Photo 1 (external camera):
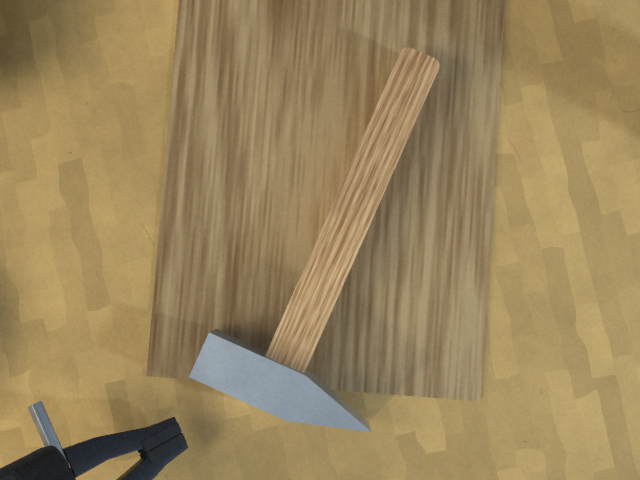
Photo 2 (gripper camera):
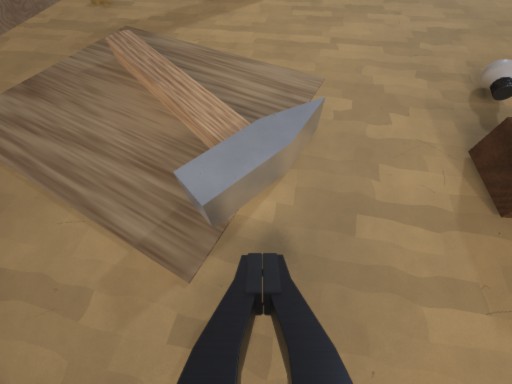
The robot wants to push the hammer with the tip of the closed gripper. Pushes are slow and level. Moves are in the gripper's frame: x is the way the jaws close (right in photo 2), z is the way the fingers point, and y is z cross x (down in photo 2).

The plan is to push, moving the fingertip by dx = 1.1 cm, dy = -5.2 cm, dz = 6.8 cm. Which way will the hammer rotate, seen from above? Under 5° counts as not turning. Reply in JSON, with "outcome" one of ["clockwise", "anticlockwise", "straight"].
{"outcome": "anticlockwise"}
